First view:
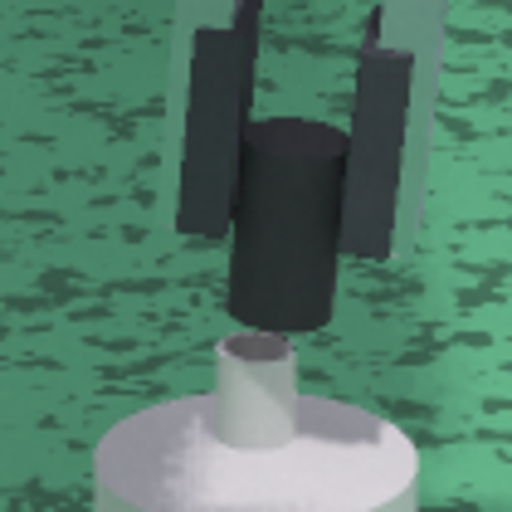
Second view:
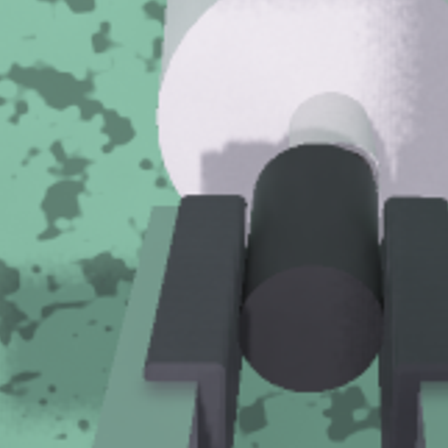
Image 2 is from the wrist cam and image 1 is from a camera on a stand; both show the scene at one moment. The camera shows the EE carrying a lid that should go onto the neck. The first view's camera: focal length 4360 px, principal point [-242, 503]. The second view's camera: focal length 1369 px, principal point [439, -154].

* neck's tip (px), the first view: [256, 345]
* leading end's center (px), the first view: [278, 312]
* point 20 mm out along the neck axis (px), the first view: [257, 207]
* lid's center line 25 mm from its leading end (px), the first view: [297, 138]
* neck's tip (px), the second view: [338, 181]
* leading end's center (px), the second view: [315, 197]
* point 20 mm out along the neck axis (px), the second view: [354, 277]
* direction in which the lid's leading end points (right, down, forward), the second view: [-0.07, -0.27, 0.96]
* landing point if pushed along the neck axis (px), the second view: [312, 173]
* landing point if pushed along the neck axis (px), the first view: [278, 350]
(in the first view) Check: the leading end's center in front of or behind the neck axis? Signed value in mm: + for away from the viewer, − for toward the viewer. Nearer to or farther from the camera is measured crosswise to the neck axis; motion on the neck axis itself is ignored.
-2
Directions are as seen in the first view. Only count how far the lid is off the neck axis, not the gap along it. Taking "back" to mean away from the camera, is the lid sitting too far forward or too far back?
too far forward
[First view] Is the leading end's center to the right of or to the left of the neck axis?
right
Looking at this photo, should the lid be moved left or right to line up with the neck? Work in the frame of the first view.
It should be moved left.
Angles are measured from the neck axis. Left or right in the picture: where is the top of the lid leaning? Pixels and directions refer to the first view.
Right
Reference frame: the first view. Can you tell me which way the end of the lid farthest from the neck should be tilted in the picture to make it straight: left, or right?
Left
